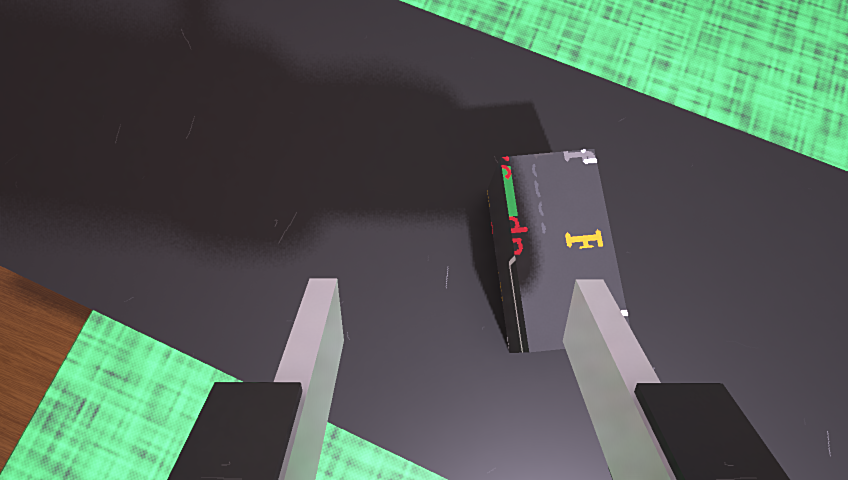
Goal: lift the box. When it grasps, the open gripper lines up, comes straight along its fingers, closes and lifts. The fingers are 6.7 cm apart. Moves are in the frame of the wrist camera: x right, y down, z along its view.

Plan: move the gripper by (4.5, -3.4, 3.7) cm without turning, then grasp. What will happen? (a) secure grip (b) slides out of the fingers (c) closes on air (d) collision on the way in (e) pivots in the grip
b

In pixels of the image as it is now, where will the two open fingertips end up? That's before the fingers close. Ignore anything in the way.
(479, 205) and (658, 205)

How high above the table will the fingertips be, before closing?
4.7 cm

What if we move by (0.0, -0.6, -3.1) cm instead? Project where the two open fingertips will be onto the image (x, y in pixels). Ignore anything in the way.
(317, 305) and (609, 306)

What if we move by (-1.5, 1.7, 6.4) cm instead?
(331, 327) and (487, 327)

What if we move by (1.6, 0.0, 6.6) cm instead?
(405, 287) and (559, 287)

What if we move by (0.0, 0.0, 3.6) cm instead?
(357, 295) and (539, 296)

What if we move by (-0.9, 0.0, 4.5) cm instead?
(339, 292) and (511, 293)

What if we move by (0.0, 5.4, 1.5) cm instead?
(348, 468) and (554, 468)

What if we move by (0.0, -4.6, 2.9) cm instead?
(355, 168) and (543, 169)
